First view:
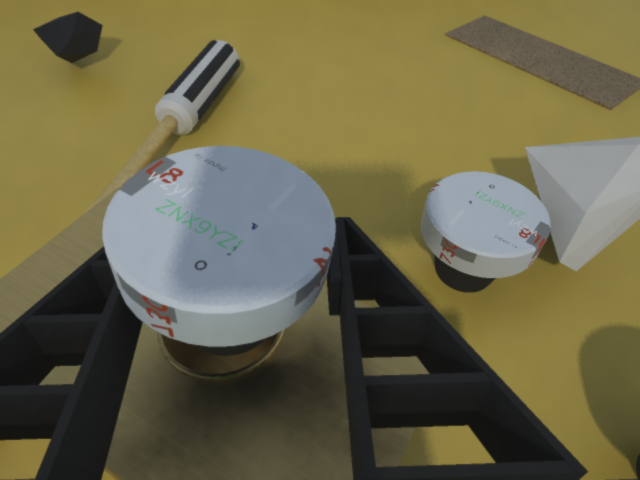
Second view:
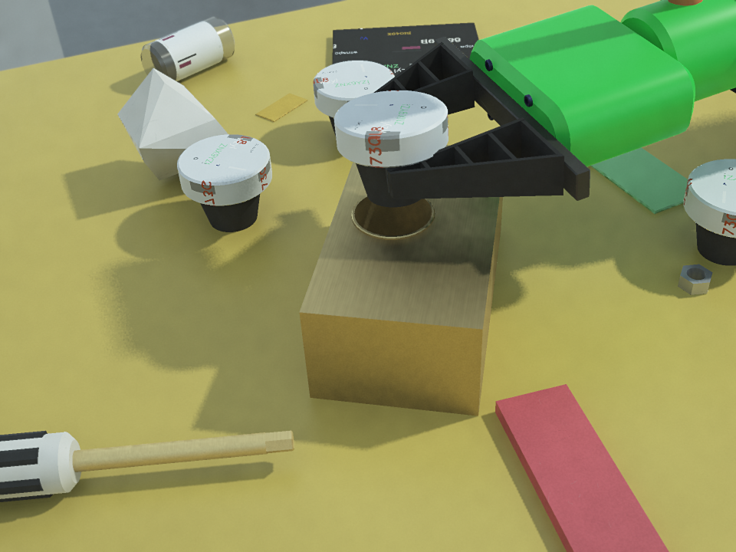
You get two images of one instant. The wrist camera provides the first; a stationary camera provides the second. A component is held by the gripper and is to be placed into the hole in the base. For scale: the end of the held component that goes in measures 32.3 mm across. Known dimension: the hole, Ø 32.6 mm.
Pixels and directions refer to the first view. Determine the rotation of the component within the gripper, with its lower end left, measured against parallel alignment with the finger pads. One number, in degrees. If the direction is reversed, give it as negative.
6

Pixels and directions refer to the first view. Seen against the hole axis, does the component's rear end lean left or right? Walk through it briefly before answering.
Lower end at [228, 312]
30 mm back along its center line: [224, 235]
If it were straight, that would be at [209, 234]
The difference has a component of 14.9 px right
At about 4.89 px/mm, that's 14.9 / 4.89 = 3.0 mm
Its rear end leans asin(3.0 / 30) = 6° that way, so its lower end points left
Answer: right

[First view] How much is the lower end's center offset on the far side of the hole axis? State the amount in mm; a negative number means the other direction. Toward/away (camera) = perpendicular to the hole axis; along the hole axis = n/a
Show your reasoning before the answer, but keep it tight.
The first view: lower end at [228, 312], hole at [222, 317]
The second view: lower end at [396, 192], hole at [393, 212]
Let g be the gap along the axis, d the offset away from the first view's camera, and s the offset to the right in the first view
s ≈ 2.0 mm
In the first view it looks 0.8 mm out along the axis: 0.55 g + 0.83 d - 0.01 s = 0.8
In the second view it looks 8.1 mm out along the axis: 0.81 g - 0.37 d + 0.46 s = 8.1
Solving: g = 7.2 mm, d = -3.8 mm
Answer: -3.8

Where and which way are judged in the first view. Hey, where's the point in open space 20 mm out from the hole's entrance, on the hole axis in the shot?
[209, 273]

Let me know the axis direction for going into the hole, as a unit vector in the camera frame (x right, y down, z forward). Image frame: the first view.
[-0.01, 0.65, 0.76]

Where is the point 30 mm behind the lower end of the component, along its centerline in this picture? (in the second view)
[391, 127]

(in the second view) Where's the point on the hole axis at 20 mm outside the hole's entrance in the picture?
[391, 172]

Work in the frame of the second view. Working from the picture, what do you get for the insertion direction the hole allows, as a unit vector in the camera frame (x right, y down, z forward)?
[0.04, 0.77, 0.64]

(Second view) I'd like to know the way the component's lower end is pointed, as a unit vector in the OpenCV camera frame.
[0.08, 0.82, 0.56]

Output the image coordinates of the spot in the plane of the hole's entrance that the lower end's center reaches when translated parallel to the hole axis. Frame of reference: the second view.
[396, 206]

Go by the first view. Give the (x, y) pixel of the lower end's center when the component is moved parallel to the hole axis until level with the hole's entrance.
[232, 327]
